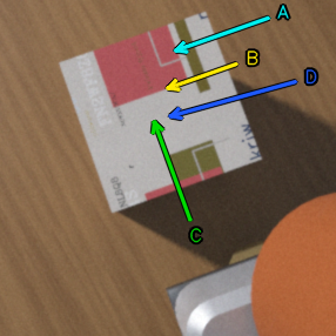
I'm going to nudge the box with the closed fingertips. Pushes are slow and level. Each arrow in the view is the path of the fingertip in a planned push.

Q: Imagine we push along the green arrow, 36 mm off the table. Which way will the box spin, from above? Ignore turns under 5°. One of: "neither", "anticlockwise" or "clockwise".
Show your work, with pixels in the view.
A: The push goes from [190, 219] to [154, 122].
In the view, it goes mostly up.
The center of mass is at [155, 123].
The push's line passes through the center of mass.
Pushing up, through the center of mass, slides it with almost no turn.
Answer: neither
